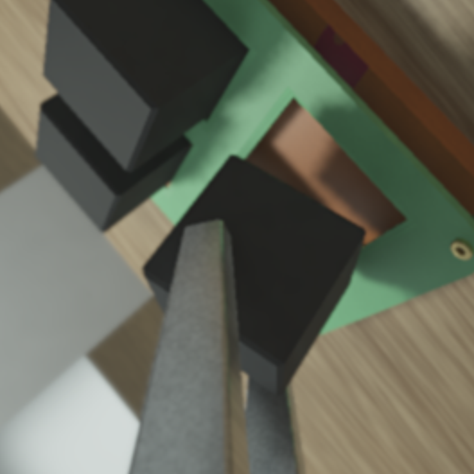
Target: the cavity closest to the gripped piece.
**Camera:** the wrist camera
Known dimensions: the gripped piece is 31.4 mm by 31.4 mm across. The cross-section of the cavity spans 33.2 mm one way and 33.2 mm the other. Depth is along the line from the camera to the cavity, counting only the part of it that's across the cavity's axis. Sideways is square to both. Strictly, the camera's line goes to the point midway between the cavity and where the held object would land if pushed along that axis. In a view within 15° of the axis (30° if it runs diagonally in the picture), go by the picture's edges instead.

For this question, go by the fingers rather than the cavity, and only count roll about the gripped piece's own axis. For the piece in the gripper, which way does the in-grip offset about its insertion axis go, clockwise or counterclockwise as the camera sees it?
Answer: clockwise

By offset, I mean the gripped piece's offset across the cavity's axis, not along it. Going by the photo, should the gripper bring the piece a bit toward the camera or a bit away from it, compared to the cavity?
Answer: A bit toward the camera, 3.0 mm.

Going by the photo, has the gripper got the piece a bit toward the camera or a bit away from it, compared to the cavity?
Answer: A bit away from the camera, 3.0 mm.

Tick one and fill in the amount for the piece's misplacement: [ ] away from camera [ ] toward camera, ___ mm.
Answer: Away from camera, 3.0 mm

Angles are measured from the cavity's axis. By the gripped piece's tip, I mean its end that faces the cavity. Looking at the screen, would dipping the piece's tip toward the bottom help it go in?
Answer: Yes

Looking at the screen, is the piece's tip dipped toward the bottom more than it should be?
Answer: No

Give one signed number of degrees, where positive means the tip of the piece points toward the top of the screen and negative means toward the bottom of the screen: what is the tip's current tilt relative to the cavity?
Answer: 11

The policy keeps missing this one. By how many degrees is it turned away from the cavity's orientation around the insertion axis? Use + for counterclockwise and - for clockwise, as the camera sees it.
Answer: 19°

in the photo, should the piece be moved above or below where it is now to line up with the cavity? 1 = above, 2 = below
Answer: 1

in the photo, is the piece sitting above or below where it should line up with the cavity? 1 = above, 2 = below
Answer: 2

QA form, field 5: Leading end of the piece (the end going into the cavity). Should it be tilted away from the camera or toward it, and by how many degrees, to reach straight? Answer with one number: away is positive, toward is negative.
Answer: 8°
